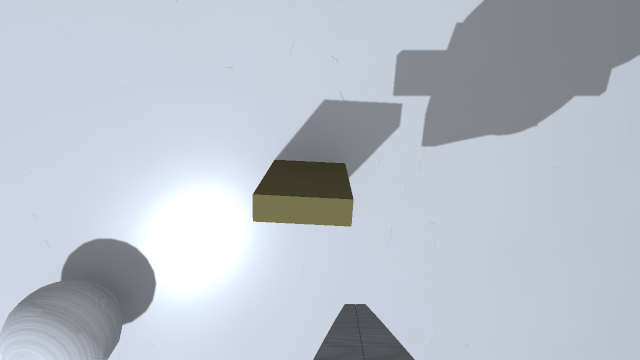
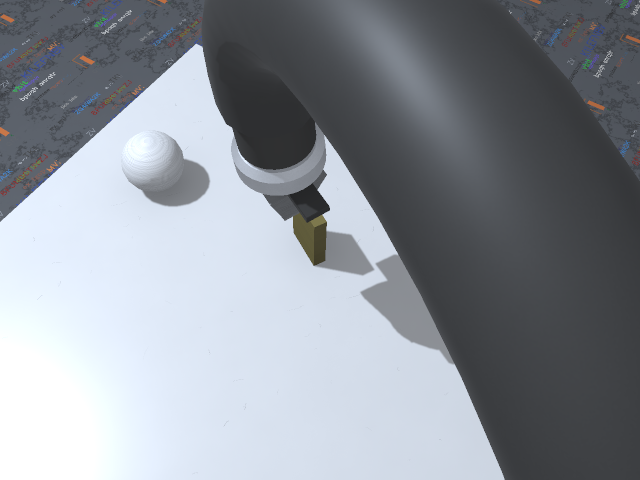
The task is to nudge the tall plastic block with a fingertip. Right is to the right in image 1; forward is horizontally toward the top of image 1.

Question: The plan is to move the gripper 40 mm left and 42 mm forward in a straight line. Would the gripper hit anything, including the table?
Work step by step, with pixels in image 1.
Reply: Path of the gripper's tip: (354, 321) to (229, 206)
Height above the table: 99 mm to 99 mm
Nothing is in the way.
Answer: No.
